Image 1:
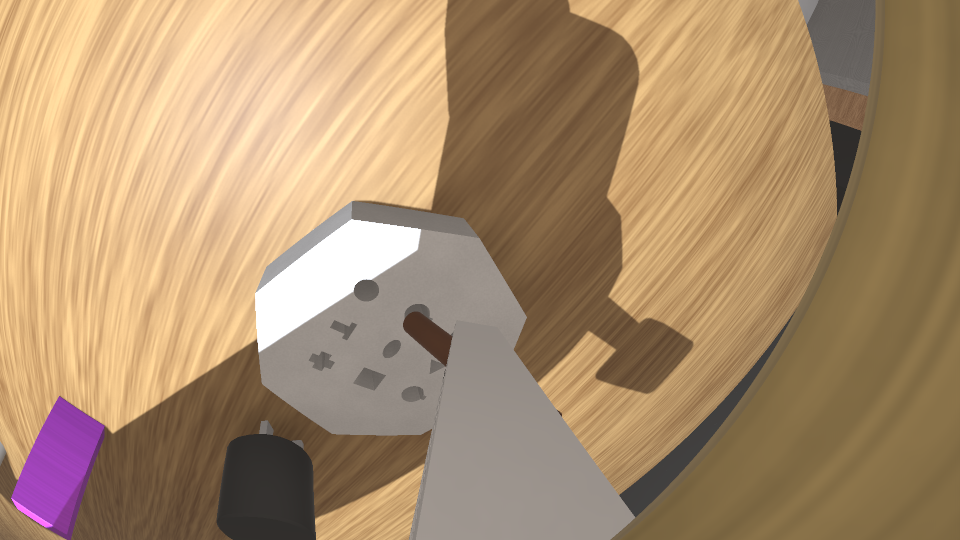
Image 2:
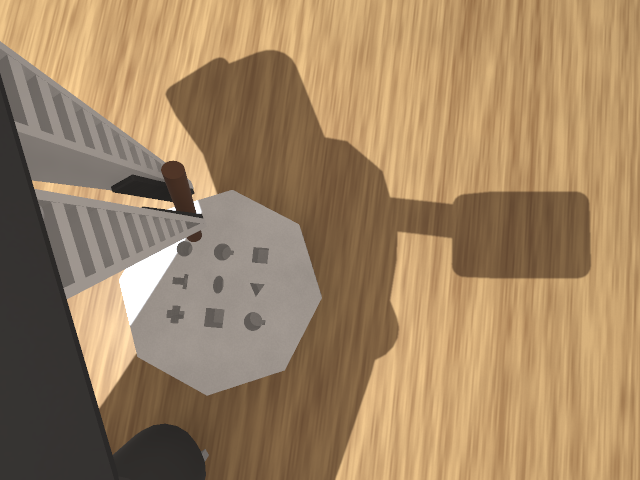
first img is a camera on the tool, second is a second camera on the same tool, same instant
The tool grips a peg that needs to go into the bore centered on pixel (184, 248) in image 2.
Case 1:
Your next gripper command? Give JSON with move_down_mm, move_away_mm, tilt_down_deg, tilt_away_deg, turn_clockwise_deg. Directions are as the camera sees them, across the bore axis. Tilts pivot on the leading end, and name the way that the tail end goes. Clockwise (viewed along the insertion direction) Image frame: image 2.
{"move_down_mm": 7.8, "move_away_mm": 10.6, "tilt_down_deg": 20, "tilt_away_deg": 9, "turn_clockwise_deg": 0}
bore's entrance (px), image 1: [366, 290]
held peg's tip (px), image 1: [413, 322]
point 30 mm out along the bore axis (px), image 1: [371, 349]
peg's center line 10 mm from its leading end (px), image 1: [431, 337]
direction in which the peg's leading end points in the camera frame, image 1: [-0.61, -0.28, 0.74]
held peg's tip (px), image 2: [194, 235]
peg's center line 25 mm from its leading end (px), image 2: [186, 210]
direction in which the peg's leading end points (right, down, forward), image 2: [-0.23, 0.39, 0.89]
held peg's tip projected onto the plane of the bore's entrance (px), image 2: [207, 239]
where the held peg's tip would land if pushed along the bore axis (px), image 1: [405, 291]

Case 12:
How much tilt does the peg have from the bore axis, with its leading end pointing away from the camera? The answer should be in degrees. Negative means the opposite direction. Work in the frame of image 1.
7

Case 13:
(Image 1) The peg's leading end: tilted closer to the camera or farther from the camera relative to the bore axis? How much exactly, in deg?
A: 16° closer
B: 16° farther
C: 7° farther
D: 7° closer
C
